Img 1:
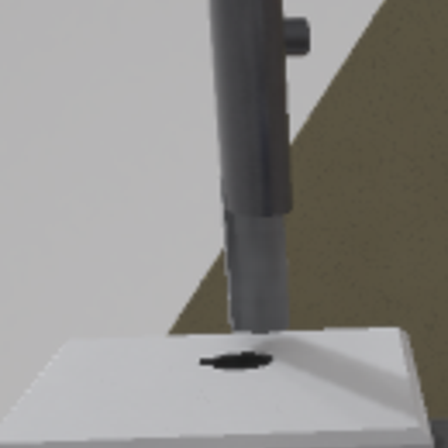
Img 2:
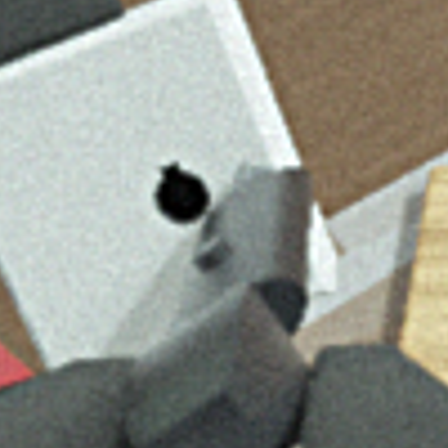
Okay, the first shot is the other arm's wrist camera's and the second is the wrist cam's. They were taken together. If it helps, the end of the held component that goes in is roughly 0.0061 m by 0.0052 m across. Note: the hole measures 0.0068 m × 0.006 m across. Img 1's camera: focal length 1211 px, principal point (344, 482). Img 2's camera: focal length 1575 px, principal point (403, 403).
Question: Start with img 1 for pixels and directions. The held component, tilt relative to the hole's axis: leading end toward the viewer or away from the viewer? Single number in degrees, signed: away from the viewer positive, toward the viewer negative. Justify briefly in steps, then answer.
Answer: If it were straight, the held component would be seen about 76° from end-on
It's seen about 77° from end-on
Its rear end leans 77 - 76 = 1° away from the viewer, so its leading end points toward the viewer
Answer: -1

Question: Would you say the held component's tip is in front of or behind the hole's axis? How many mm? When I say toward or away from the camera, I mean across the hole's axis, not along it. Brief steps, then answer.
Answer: Img 1: leading end at (264, 327), hole at (241, 360)
Img 2: leading end at (260, 187), hole at (181, 197)
Let g be the gap along the axis, d the offset away from img 1's camera, and s the offset to the right in img 1
s ≈ 2.5 mm
In img 1 it looks 3.2 mm out along the axis: 0.96 g + 0.26 d = 3.2
In img 2 it looks -4.6 mm out along the axis: 0.24 g - 0.74 d + 0.62 s = -4.6
Solving: g = 1.0 mm, d = 8.6 mm
Answer: Behind, 8.6 mm

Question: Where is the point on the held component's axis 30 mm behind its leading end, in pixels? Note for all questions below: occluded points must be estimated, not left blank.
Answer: (245, 13)

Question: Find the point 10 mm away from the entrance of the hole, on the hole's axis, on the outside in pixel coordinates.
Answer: (234, 256)

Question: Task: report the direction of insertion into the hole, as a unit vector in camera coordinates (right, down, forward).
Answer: [0.04, 0.93, 0.36]

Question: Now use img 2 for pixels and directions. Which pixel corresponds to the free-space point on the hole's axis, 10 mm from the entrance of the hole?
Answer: (172, 218)

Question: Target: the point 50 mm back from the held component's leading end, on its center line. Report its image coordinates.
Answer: (235, 317)

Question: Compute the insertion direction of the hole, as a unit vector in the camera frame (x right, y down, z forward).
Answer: [-0.04, -0.34, 0.94]

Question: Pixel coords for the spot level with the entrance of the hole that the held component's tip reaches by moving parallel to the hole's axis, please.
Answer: (261, 185)

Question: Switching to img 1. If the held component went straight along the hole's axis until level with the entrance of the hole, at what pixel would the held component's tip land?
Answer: (265, 337)

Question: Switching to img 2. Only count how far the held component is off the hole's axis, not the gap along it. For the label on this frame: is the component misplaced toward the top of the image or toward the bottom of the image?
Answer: Top

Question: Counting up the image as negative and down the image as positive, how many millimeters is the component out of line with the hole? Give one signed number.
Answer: -1.3 mm
